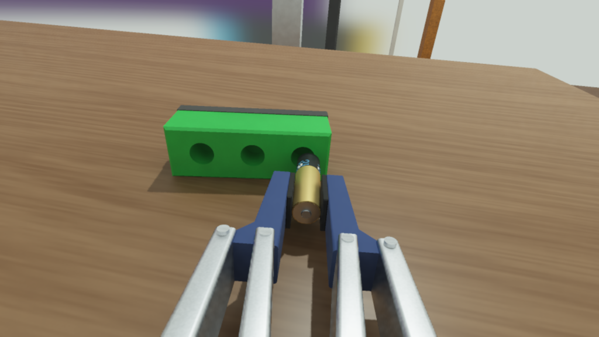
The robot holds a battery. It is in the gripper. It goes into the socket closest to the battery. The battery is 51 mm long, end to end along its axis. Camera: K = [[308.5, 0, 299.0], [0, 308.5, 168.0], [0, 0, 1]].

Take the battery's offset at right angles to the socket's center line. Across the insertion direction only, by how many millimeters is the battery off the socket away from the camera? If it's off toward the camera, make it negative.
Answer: +2.6 mm
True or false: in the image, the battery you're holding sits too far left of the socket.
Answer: False
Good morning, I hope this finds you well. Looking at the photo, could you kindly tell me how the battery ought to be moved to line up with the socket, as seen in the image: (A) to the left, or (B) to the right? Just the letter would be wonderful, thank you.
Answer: A
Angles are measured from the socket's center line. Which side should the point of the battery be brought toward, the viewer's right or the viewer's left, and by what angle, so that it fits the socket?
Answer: The viewer's left, 4°
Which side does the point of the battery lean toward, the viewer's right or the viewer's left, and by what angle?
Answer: The viewer's right, 4°
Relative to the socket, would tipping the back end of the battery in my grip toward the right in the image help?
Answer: Yes
